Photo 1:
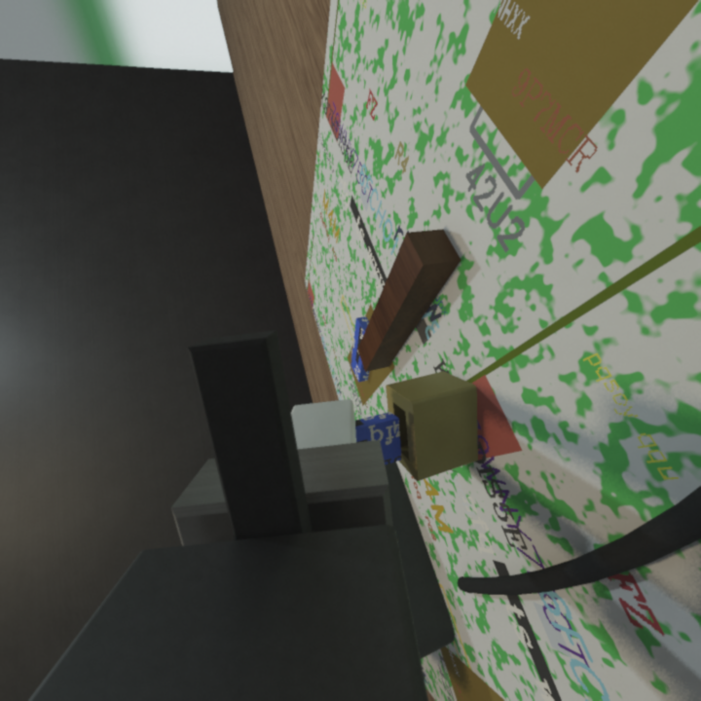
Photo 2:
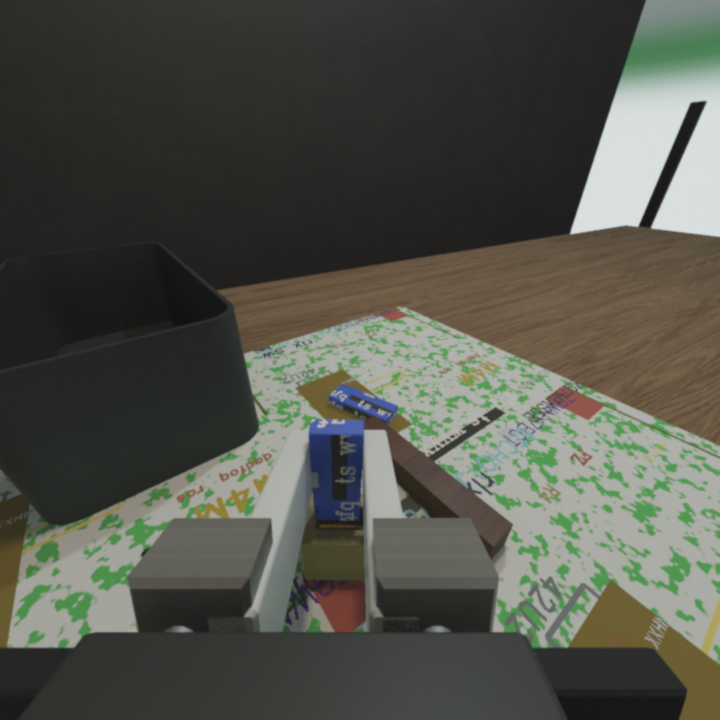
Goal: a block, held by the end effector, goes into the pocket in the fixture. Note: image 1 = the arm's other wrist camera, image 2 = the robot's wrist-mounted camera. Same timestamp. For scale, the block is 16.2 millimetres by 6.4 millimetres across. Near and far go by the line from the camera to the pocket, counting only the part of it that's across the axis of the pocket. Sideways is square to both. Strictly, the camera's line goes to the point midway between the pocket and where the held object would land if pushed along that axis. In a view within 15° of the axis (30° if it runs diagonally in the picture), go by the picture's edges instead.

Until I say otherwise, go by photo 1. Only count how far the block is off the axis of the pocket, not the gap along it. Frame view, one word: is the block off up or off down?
down
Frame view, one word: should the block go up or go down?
up
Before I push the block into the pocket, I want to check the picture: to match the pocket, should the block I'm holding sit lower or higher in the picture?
higher
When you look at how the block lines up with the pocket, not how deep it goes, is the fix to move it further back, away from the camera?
No
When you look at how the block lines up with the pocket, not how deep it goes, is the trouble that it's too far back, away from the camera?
Yes
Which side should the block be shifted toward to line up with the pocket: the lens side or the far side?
the lens side
